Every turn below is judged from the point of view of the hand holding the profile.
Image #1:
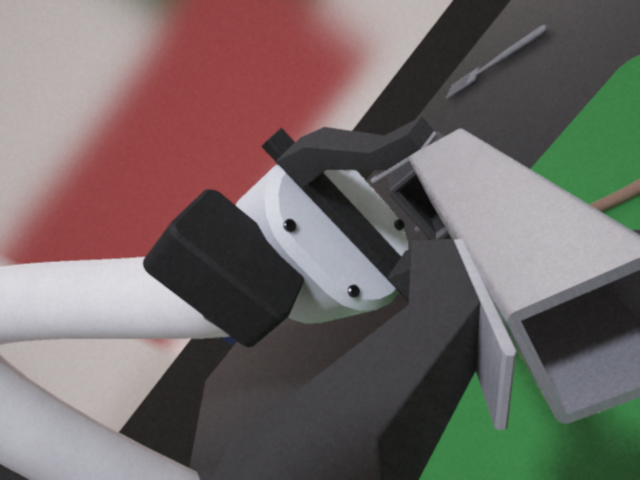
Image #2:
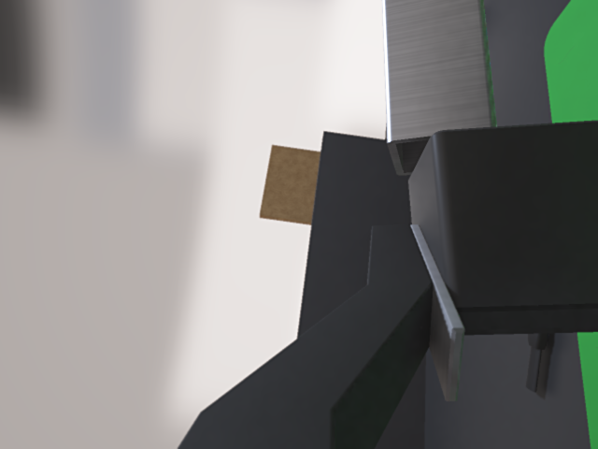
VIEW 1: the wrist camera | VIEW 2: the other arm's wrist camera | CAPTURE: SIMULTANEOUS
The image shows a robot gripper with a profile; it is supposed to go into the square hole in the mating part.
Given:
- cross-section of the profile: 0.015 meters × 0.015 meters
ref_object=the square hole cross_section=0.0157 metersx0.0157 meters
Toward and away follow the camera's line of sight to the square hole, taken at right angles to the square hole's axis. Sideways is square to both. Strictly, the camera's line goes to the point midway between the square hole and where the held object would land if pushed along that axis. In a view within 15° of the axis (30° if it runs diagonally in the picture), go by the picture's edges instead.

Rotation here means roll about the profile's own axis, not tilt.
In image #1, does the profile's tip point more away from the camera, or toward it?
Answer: Away
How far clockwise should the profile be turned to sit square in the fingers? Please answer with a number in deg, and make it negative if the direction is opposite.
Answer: 26
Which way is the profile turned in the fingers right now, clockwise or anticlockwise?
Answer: Anticlockwise
